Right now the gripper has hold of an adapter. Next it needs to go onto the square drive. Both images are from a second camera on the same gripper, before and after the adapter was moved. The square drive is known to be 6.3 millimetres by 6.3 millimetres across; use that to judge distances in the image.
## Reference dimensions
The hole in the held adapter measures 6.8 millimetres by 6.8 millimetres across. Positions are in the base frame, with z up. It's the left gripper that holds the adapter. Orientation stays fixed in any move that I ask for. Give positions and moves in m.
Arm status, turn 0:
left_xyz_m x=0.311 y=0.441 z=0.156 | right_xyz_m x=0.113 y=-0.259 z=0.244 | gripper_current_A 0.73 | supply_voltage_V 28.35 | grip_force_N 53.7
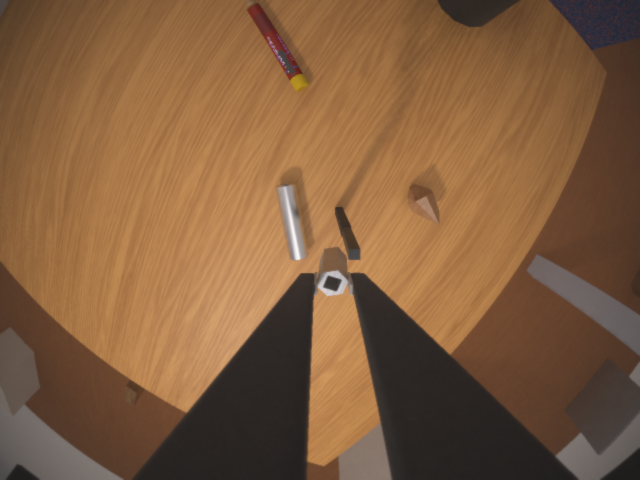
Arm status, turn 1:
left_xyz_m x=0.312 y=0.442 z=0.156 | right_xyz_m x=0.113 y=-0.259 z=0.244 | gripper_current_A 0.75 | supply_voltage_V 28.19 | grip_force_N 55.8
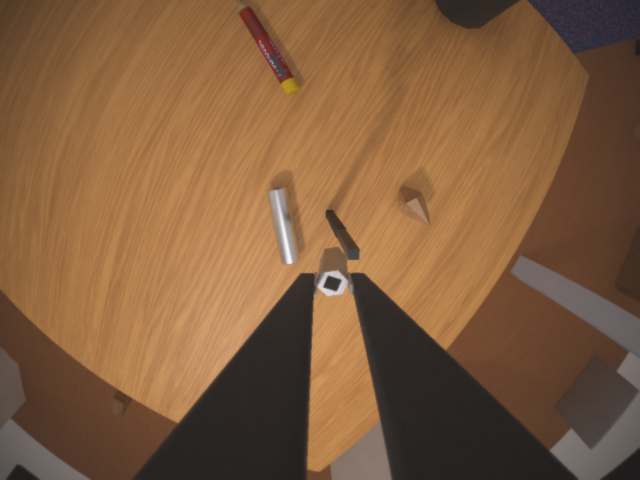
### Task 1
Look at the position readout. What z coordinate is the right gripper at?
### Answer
0.244 m

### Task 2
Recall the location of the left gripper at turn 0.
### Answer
x=0.311 y=0.441 z=0.156
